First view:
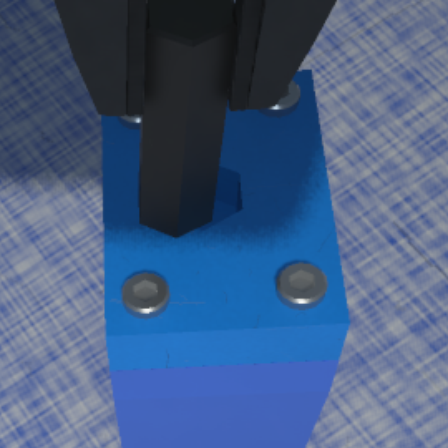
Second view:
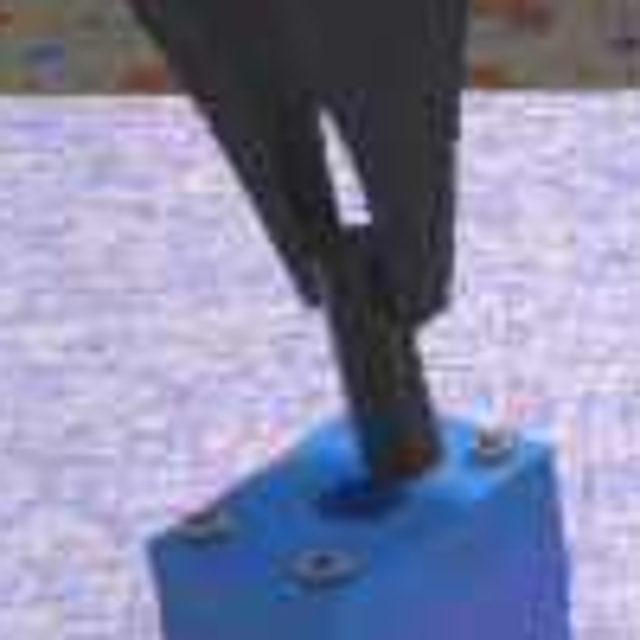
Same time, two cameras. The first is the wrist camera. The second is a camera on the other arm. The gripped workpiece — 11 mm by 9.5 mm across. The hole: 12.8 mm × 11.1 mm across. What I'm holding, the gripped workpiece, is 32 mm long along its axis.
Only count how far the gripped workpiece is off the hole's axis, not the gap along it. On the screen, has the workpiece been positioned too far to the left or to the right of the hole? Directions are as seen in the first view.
It has been positioned too far to the left.

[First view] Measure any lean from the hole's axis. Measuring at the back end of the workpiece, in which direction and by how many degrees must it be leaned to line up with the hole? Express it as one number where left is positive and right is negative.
+3°

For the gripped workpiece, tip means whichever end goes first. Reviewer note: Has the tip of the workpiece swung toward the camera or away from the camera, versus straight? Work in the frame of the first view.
The tip has swung 3° toward the camera.

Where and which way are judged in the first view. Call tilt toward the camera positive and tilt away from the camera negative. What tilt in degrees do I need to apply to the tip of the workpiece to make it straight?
-3°

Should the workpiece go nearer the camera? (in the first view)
No

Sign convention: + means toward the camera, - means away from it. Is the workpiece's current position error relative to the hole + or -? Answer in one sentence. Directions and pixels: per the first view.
The error is +.

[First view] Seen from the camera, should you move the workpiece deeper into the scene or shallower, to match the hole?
Deeper
